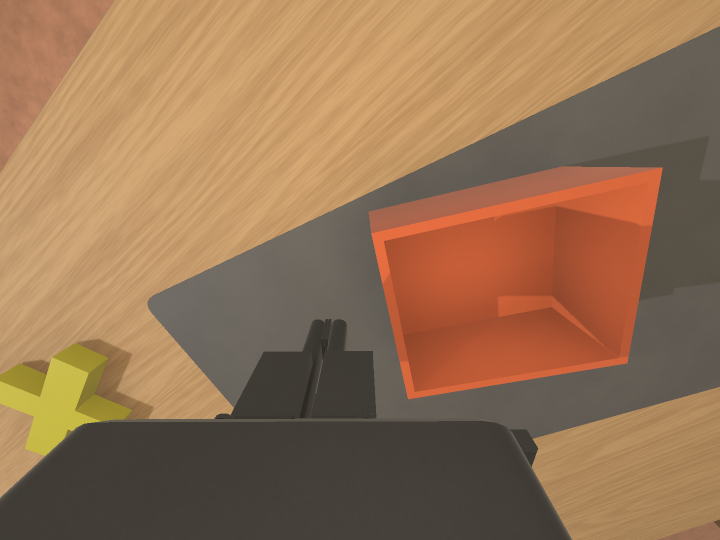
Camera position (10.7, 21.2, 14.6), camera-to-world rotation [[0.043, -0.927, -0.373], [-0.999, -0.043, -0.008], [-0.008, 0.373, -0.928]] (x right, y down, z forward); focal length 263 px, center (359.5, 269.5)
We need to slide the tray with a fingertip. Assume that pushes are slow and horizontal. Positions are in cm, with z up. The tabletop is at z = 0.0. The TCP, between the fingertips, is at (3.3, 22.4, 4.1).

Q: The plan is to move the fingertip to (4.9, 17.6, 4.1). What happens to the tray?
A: It slides along with almost no turn.
